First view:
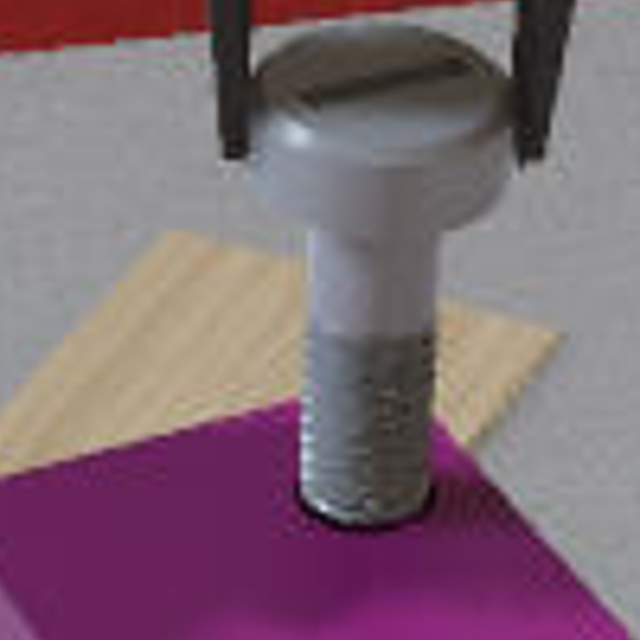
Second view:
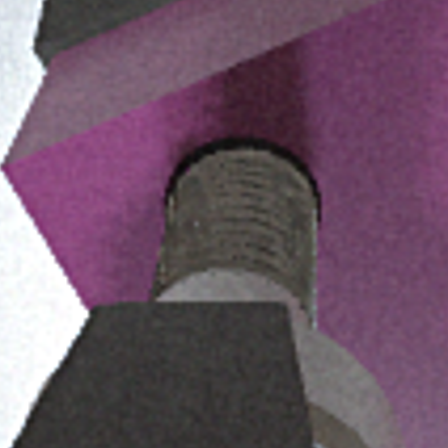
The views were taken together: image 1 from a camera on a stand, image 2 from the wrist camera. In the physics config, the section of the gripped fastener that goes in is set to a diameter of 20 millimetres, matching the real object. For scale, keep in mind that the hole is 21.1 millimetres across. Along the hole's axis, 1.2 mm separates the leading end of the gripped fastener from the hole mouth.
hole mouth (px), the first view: x=364, y=492
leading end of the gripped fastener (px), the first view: x=363, y=487
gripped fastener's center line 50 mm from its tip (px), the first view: x=377, y=205
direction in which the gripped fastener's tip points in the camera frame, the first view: [-0.10, 0.82, 0.56]
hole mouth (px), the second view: x=242, y=207
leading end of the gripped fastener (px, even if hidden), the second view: x=243, y=213
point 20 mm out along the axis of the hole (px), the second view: x=233, y=282
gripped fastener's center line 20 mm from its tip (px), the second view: x=234, y=288
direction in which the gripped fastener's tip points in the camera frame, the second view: [-0.02, -0.32, 0.95]
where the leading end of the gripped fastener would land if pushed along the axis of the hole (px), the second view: x=244, y=209
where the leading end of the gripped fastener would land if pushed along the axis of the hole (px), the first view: x=363, y=493
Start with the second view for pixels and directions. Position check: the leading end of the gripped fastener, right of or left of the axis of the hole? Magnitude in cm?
right, 0.02 cm
